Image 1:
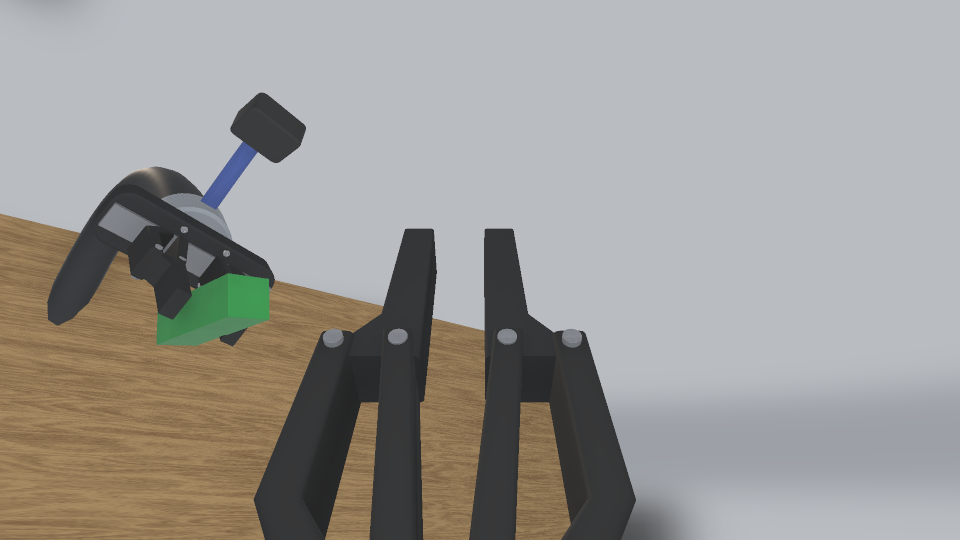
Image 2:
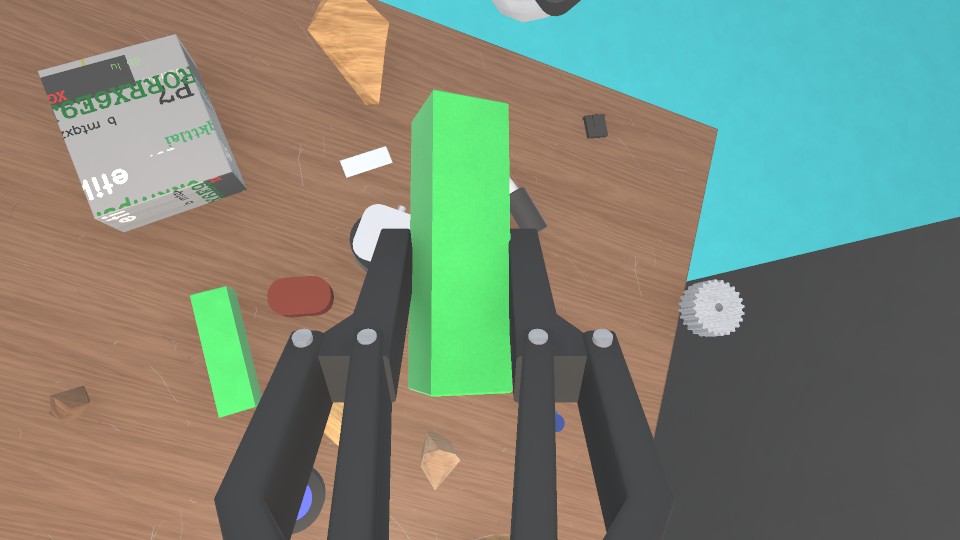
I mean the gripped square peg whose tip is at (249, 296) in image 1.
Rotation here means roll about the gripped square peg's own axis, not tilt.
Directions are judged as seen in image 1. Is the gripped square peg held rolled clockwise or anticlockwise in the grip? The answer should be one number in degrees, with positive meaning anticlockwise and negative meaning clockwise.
22.3
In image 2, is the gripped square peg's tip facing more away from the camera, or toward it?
away
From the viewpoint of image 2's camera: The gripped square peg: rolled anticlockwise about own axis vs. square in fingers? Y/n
no
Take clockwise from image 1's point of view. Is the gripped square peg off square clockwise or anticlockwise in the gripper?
anticlockwise
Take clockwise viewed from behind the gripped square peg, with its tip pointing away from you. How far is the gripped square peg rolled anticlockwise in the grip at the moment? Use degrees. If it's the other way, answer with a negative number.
-22.3
